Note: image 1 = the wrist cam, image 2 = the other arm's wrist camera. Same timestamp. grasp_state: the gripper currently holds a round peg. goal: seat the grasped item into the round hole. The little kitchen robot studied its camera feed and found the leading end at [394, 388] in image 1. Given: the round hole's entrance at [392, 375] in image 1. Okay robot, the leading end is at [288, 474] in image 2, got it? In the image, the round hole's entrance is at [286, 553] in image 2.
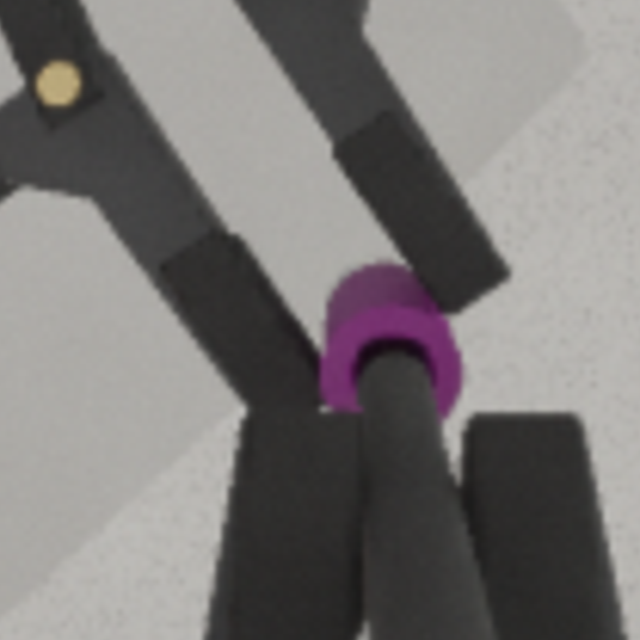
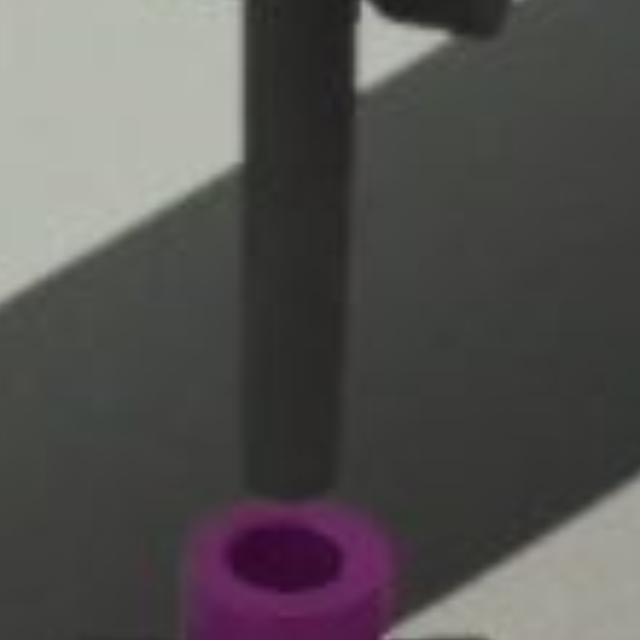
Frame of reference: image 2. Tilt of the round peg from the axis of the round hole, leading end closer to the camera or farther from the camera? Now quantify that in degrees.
0.0 deg
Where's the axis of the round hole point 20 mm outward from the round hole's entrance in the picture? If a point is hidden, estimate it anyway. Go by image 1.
[398, 425]
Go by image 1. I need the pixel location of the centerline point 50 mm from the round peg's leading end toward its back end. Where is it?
[419, 569]
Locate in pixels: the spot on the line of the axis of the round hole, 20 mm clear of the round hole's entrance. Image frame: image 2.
[295, 284]
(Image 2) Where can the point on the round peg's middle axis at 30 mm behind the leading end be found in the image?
[301, 21]
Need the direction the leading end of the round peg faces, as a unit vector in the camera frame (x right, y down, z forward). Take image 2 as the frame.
[-0.01, 0.96, 0.30]
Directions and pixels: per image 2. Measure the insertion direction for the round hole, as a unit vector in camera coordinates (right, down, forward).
[-0.01, 0.96, 0.30]
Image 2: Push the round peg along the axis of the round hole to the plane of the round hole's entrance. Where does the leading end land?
[285, 554]
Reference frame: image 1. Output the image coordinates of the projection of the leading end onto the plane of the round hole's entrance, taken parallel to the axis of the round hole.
[392, 374]
